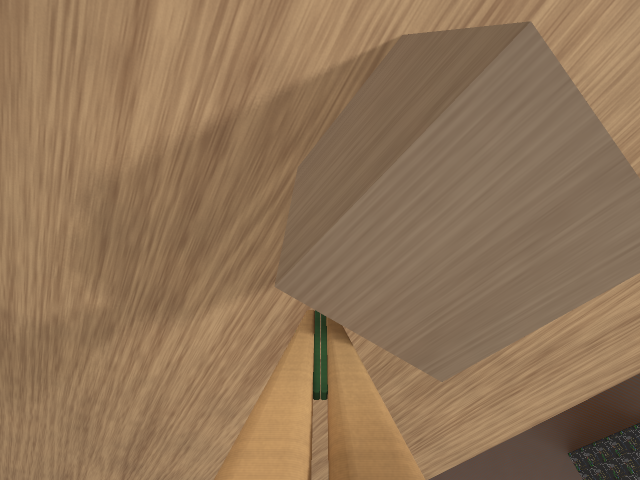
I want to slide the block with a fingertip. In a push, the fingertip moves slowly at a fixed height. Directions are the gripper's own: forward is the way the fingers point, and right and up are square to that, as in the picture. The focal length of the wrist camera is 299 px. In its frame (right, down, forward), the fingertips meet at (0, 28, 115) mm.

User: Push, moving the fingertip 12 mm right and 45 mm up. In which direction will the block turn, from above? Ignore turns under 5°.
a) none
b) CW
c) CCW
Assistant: b

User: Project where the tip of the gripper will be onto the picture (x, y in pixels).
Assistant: (362, 208)

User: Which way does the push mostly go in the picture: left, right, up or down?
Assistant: up

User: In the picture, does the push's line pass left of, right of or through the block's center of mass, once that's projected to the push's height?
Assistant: Left of it

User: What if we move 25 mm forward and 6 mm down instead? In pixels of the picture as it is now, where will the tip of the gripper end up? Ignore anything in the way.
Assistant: (320, 281)

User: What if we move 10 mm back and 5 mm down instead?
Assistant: (321, 343)

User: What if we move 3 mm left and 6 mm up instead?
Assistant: (313, 303)

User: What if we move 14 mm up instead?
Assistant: (320, 285)

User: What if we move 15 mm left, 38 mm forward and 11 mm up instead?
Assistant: (288, 235)

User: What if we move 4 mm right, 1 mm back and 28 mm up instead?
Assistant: (331, 256)

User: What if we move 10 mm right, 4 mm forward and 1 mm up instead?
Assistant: (344, 304)
